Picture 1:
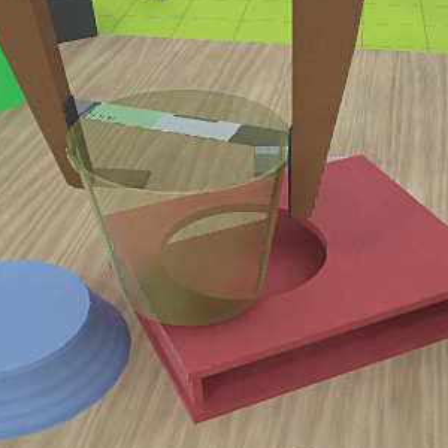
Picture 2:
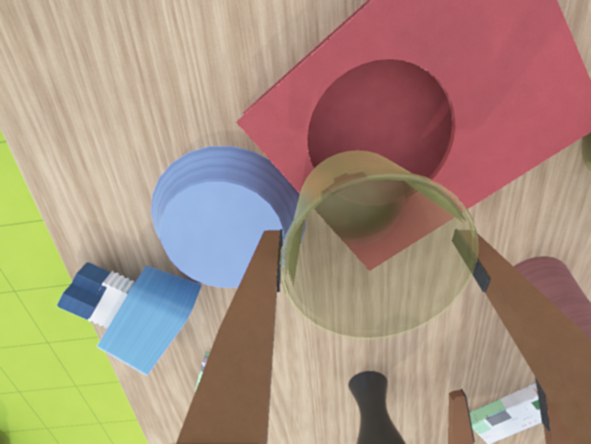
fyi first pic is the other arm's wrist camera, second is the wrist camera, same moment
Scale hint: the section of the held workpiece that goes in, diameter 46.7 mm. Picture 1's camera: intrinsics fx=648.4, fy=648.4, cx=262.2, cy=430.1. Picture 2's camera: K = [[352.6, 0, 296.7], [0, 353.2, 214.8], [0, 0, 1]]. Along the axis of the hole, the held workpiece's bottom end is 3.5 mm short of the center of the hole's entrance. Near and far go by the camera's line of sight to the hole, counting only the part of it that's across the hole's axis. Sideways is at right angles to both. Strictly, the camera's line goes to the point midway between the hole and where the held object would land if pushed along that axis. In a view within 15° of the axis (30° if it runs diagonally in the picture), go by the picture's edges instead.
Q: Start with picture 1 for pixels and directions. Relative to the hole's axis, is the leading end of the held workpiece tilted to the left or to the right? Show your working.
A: Leading end at (191, 279)
30 mm back along its center line: (186, 193)
If it were straight, that would be at (182, 193)
The difference has a component of 3.0 px to the right
At about 3.45 px/mm, that's 3.0 / 3.45 = 0.9 mm
Its tail end leans asin(0.9 / 30) = 2° that way, so its leading end points to the left
Final answer: left
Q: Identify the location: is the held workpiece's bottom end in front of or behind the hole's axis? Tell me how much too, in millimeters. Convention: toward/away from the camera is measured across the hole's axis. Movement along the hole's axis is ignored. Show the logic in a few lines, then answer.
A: Picture 1: leading end at (191, 279), hole at (243, 247)
Picture 2: leading end at (352, 203), hole at (380, 139)
Let g be the gap along the axis, d the offset away from picture 1's camera, and s the offset to the right in picture 1
s ≈ -18.1 mm
In picture 1 it looks -9.6 mm out along the axis: 0.84 g + 0.55 d + 0.02 s = -9.6
In picture 2 it looks 14.0 mm out along the axis: 0.34 g - 0.87 d + 0.36 s = 14.0
Solving: g = 3.5 mm, d = -22.2 mm
Final answer: in front, 22.2 mm
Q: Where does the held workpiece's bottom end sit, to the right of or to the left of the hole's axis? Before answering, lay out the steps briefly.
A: Leading end at (191, 279), hole at (243, 247)
Gap along the axis ≈ 3.5 mm
Pushed straight in, it lands at (192, 288)
Its miss has a component of 53.2 px to the left
Scale that way ≈ 2.93 px/mm
Offset = 53.2 / 2.93 = 18.2 mm
Final answer: left
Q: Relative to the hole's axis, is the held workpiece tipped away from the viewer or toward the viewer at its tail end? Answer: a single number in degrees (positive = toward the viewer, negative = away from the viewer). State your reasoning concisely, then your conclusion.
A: Leading end at (191, 279)
30 mm back along its center line: (186, 193)
If it were straight, that would be at (182, 193)
The difference has a component of 0.3 px toward the viewer
At about 1.77 px/mm, that's 0.3 / 1.77 = 0.2 mm
Its tail end leans asin(0.2 / 30) = 0° that way
Final answer: 0
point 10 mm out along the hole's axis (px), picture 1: (242, 221)
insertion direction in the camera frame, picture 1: [0.01, 0.66, 0.75]
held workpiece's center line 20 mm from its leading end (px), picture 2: (361, 225)
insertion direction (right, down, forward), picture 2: [0.00, -0.46, 0.89]
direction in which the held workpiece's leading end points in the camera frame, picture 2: [-0.03, -0.45, 0.89]
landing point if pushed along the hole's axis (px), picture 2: (351, 199)
